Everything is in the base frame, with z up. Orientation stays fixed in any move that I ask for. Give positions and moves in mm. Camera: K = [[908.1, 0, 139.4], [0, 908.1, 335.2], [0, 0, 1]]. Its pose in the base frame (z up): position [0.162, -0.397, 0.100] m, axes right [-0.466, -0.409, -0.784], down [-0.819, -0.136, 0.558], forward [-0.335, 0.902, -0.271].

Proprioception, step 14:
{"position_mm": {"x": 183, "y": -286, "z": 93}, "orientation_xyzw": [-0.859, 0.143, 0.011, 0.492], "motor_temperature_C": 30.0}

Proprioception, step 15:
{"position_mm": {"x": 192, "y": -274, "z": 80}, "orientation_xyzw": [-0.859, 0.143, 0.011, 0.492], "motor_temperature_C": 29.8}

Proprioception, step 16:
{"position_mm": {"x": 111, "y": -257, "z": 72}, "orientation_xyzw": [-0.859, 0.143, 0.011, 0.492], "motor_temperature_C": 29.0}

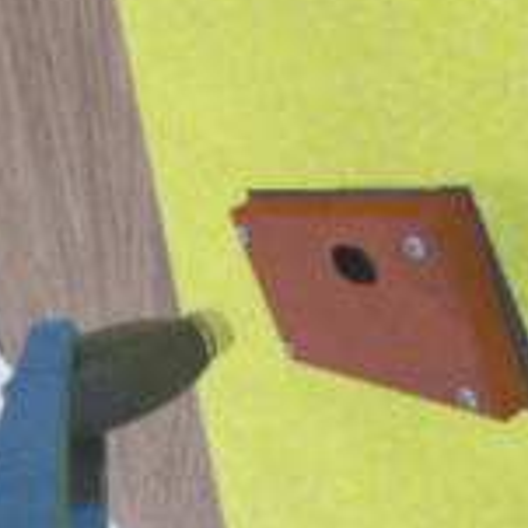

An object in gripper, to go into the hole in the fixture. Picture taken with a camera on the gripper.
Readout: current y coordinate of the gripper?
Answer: -257 mm

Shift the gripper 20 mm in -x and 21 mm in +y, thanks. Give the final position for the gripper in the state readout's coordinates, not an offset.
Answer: {"x": 91, "y": -236, "z": 72}
